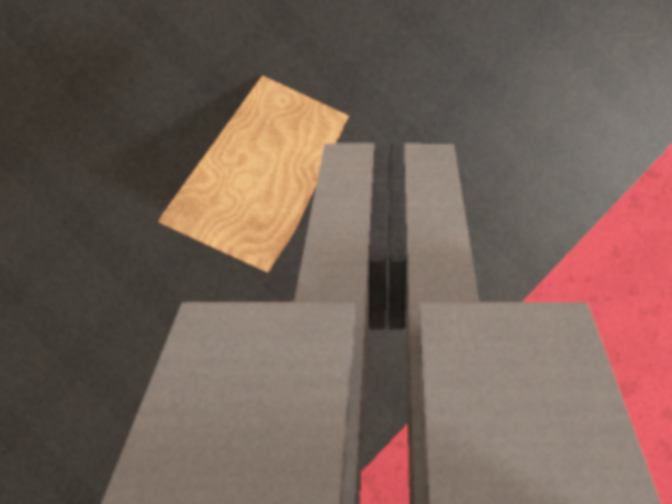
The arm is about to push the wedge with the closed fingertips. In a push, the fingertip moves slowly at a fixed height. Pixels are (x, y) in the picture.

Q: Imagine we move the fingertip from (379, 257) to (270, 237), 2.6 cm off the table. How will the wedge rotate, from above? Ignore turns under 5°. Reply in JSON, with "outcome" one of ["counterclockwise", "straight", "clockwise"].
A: {"outcome": "clockwise"}
